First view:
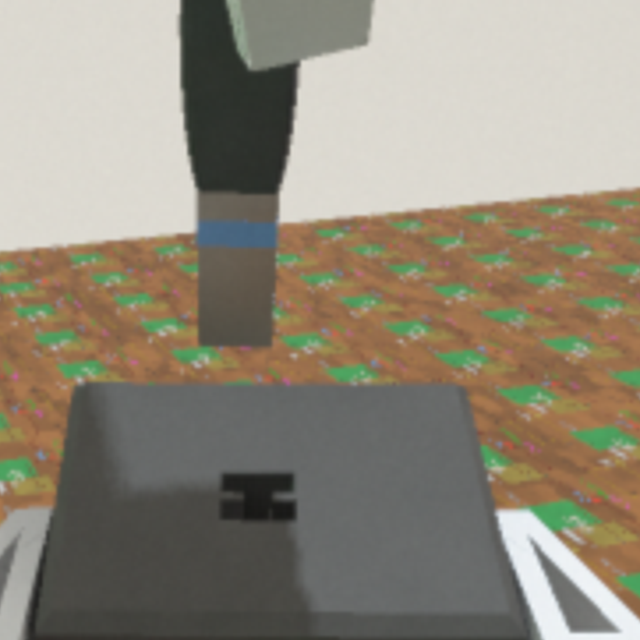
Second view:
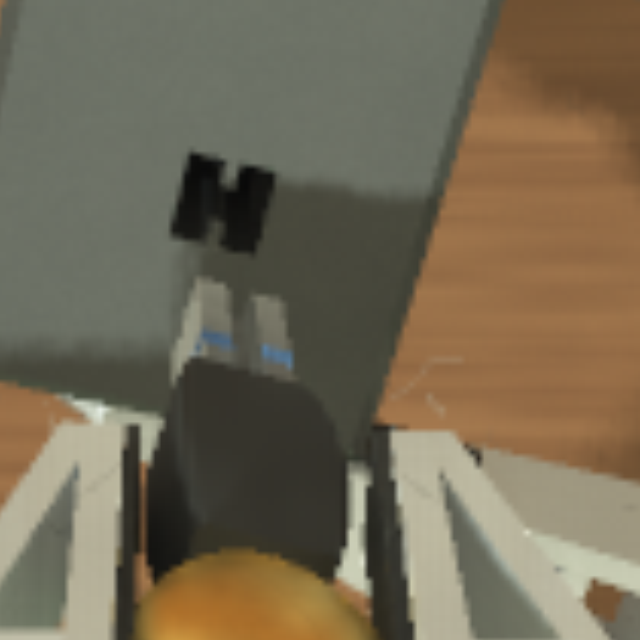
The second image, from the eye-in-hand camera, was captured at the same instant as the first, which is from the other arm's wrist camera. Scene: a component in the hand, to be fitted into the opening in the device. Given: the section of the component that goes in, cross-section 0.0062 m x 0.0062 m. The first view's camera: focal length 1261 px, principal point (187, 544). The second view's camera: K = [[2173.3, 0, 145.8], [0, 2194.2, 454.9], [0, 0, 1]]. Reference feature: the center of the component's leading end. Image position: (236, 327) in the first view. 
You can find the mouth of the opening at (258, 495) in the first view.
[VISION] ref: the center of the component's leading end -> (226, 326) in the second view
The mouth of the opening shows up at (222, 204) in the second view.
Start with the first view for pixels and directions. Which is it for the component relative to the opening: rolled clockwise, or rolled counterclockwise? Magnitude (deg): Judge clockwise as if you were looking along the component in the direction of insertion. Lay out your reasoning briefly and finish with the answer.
Across its tip, its midline runs from (200, 325) to (273, 328)
Matched to the opening, that would run from (200, 327) to (273, 327)
So it's rolled about 3° clockwise
Answer: Clockwise, 3°

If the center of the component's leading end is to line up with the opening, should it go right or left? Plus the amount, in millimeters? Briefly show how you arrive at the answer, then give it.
Tip at (236, 327), opening at (258, 495)
Gap along the axis ≈ 19.0 mm
Pushed straight in, it lands at (233, 498)
Its miss has a component of 24.0 px left
Scale that way ≈ 10.54 px/mm
Offset = 24.0 / 10.54 = 2.3 mm
Answer: Right, 2.3 mm

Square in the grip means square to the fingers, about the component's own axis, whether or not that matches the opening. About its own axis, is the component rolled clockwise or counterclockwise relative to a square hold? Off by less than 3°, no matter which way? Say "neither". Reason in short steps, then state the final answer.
Across its tip, its midline runs from (200, 325) to (273, 328)
Square in the fingers, that would run from (201, 331) to (272, 323)
So it's rolled about 16° clockwise
Answer: Clockwise
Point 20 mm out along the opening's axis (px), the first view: (264, 314)
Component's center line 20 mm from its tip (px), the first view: (241, 97)
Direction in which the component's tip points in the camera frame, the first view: [0.01, 0.73, 0.68]
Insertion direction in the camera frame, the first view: [0.01, 0.74, 0.67]
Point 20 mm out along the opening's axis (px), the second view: (229, 301)
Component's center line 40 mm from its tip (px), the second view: (256, 614)
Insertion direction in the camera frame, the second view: [0.01, -0.44, 0.90]
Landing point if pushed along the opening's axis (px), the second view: (220, 232)
